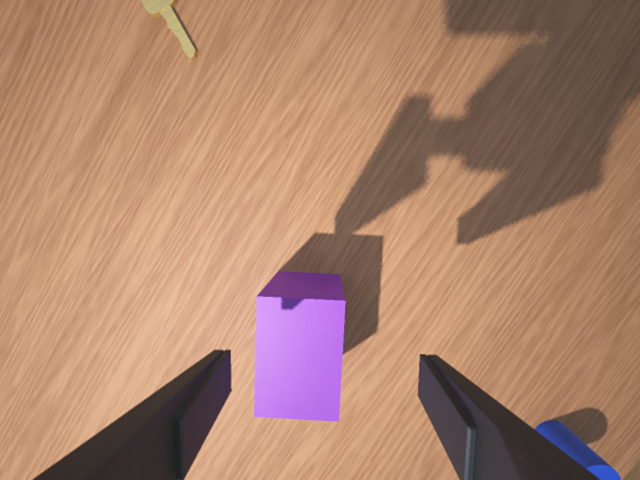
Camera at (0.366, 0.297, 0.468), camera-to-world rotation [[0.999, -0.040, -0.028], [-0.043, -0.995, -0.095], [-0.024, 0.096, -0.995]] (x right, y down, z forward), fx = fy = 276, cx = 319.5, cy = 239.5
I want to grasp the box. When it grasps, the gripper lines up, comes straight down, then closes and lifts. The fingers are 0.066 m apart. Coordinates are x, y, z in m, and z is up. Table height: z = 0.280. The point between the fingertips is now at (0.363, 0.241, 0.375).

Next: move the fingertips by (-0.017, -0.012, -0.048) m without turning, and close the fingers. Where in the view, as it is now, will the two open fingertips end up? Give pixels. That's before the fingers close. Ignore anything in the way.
(232, 342) and (355, 344)

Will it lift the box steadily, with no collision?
Yes.
